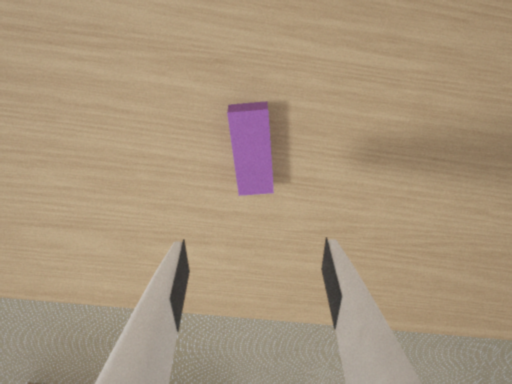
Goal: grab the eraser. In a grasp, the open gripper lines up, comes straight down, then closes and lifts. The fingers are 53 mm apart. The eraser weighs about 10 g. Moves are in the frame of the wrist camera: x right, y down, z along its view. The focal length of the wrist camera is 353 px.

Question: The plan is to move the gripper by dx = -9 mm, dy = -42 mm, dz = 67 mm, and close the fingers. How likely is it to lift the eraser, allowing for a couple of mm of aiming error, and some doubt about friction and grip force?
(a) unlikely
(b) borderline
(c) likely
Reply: c

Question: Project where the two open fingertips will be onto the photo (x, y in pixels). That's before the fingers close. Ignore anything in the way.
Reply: (194, 162) and (285, 161)

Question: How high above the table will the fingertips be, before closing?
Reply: 5 mm

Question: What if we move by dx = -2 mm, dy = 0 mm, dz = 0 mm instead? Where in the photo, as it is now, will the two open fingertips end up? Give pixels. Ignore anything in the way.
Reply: (182, 255) and (318, 253)

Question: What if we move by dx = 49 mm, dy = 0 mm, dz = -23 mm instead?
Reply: (323, 268) and (485, 266)

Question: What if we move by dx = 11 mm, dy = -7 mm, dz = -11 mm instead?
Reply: (212, 242) and (360, 239)

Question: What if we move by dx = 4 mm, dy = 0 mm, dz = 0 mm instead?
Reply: (196, 255) and (332, 253)
